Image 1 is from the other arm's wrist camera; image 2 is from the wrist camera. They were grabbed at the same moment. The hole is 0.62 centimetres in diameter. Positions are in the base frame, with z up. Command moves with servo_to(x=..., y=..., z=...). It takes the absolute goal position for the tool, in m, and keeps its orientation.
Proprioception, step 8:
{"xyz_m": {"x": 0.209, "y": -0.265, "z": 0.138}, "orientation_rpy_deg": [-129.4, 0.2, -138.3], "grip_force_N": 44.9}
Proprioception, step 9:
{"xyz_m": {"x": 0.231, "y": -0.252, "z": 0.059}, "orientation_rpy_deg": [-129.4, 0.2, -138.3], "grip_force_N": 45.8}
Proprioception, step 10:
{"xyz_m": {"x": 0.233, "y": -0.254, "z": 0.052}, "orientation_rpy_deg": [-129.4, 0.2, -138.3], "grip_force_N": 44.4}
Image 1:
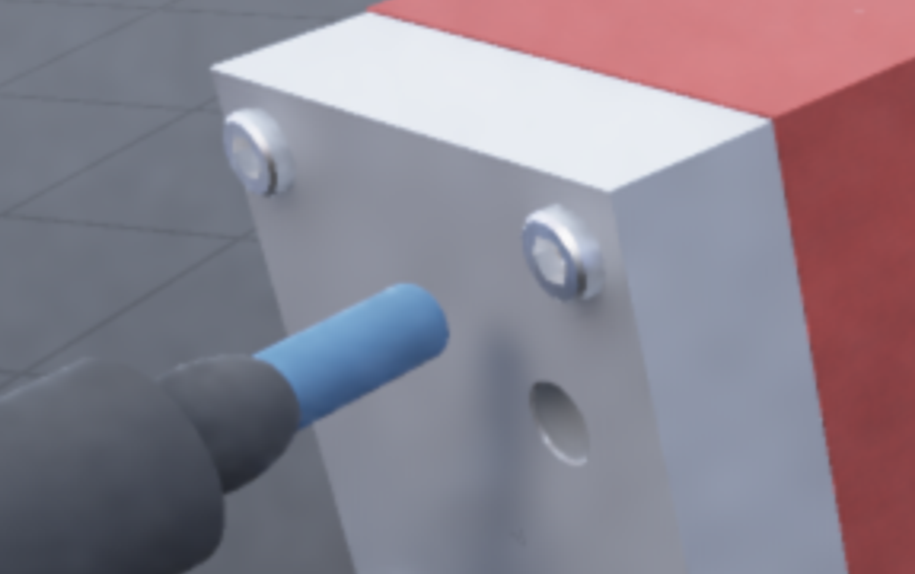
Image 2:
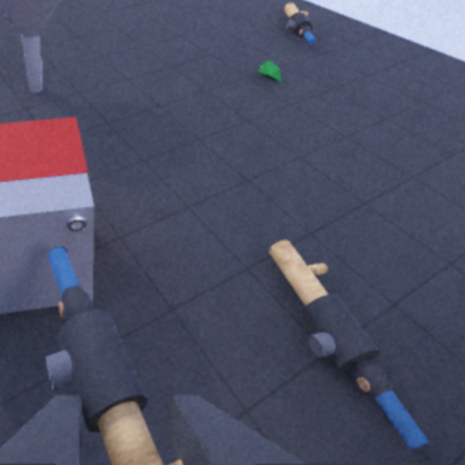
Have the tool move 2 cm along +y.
servo_to(x=0.233, y=-0.234, z=0.052)
